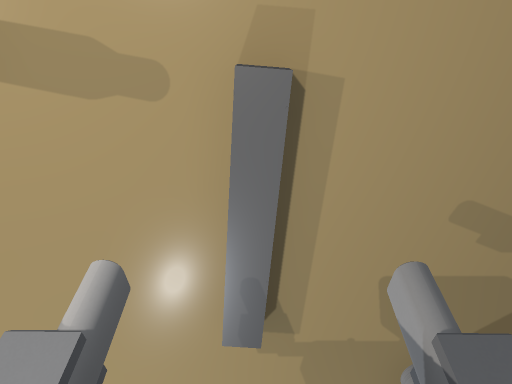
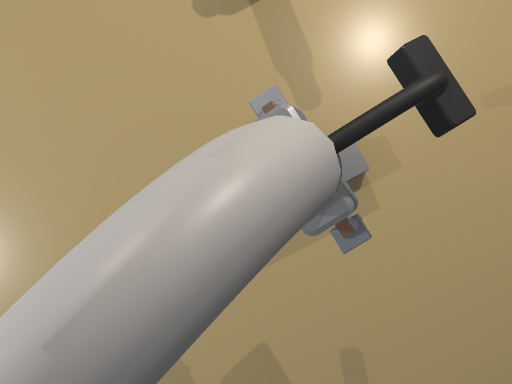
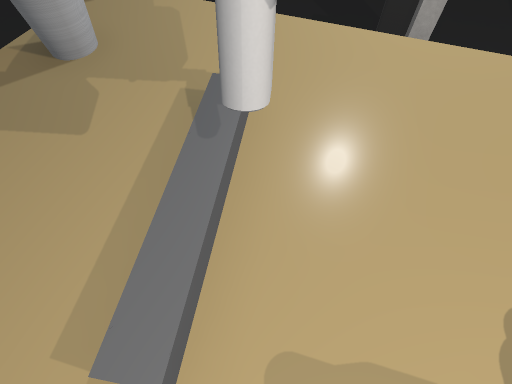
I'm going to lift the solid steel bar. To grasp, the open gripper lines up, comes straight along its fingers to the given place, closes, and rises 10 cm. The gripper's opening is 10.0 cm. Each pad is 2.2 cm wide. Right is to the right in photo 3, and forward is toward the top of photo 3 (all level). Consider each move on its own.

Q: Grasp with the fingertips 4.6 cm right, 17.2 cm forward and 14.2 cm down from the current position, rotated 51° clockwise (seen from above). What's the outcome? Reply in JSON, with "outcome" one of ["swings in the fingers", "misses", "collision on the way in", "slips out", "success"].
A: {"outcome": "slips out"}

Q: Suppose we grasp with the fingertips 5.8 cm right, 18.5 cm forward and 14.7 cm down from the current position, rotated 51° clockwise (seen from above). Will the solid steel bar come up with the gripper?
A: No
